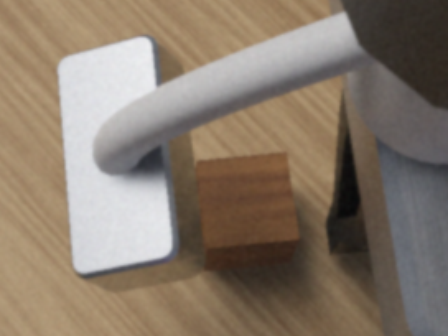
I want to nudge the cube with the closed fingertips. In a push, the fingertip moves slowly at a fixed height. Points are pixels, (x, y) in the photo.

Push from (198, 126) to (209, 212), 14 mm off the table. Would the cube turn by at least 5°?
Yes
